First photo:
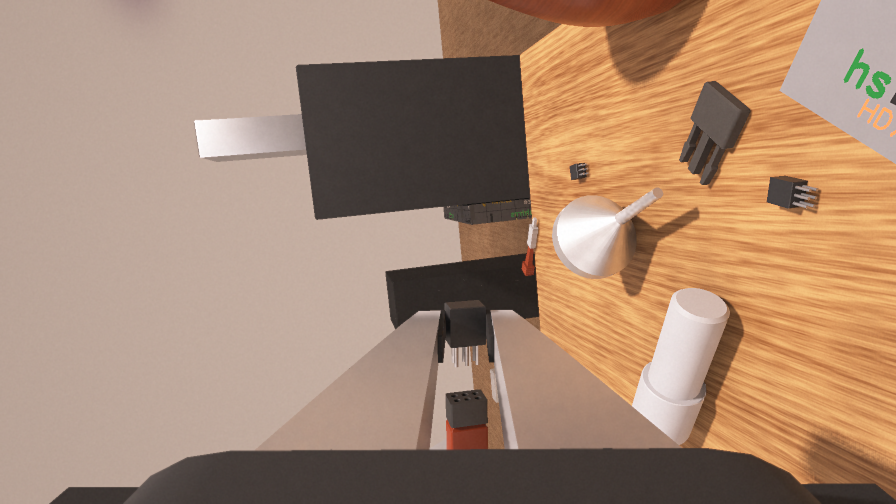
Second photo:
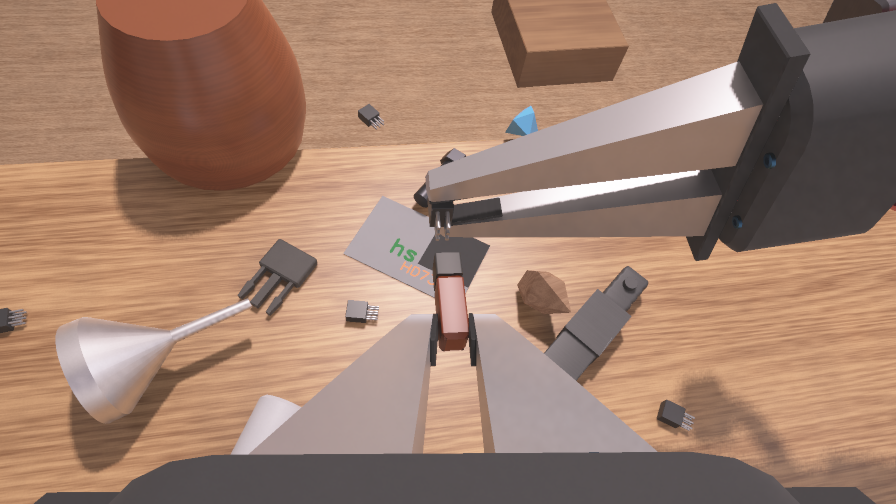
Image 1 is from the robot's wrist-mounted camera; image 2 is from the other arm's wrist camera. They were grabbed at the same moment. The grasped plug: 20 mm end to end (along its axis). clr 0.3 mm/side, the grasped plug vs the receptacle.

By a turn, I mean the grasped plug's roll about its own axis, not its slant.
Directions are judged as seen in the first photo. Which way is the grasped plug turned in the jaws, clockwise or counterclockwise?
counterclockwise
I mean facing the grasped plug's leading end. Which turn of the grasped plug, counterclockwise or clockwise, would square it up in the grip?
counterclockwise
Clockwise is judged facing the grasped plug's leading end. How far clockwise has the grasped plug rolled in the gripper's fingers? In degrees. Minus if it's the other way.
14.2
